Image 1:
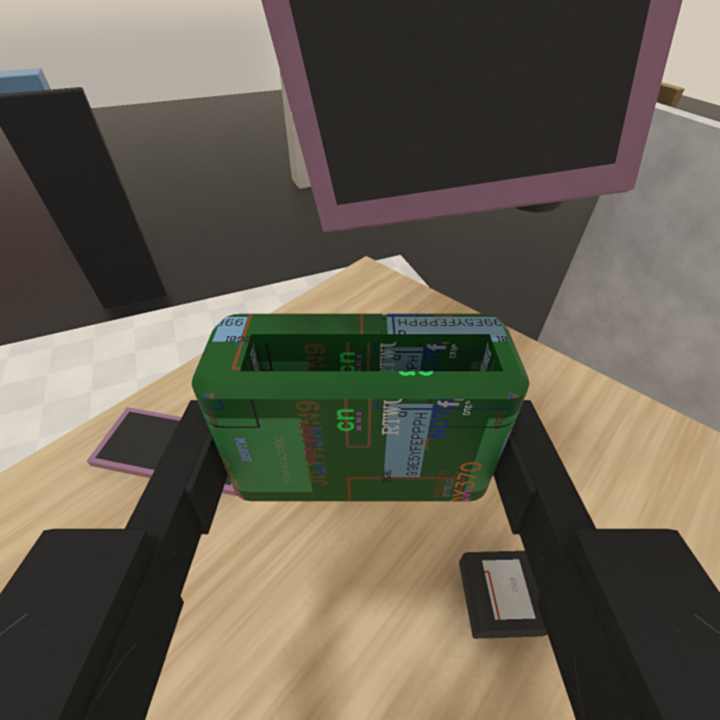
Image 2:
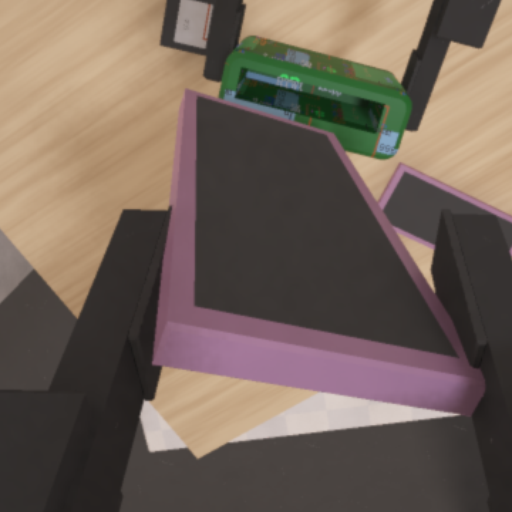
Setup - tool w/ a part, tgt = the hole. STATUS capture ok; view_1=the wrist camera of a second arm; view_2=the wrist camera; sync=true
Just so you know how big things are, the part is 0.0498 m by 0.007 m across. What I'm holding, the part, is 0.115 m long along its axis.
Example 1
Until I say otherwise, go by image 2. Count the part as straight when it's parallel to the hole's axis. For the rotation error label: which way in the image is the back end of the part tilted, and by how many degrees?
Right, 11°

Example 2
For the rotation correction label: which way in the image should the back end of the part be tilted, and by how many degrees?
Left, 11°

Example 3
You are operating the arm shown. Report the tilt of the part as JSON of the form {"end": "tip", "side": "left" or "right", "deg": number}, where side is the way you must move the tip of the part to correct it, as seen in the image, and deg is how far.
{"end": "tip", "side": "right", "deg": 11}

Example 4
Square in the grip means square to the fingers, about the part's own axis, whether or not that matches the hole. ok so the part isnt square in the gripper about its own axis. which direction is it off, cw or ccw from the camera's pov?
cw

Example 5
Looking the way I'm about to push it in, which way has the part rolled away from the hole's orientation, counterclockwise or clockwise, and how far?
Clockwise, 6°.

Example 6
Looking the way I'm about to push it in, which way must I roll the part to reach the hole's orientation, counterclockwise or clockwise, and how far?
Counterclockwise, 6°.

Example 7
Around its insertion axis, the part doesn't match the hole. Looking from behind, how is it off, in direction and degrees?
Clockwise by 6°

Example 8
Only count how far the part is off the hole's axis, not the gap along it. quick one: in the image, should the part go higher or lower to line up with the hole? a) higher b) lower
b

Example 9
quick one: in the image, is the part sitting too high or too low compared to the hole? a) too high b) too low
a

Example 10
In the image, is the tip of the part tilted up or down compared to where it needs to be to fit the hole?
up

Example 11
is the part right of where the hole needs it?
no
